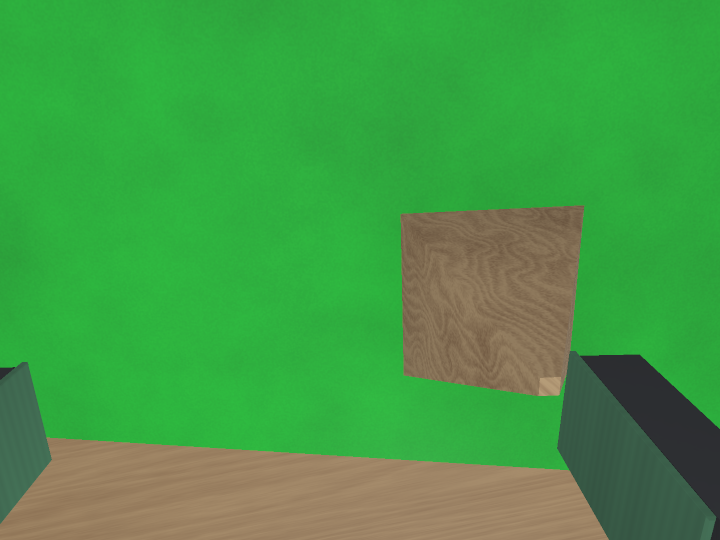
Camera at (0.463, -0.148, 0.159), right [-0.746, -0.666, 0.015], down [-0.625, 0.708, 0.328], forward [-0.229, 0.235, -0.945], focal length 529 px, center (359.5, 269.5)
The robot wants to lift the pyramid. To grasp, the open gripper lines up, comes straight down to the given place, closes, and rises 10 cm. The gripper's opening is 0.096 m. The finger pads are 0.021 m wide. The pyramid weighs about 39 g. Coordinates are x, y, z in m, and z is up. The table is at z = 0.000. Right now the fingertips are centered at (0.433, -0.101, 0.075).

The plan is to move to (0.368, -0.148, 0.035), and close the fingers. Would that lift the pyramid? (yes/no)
yes
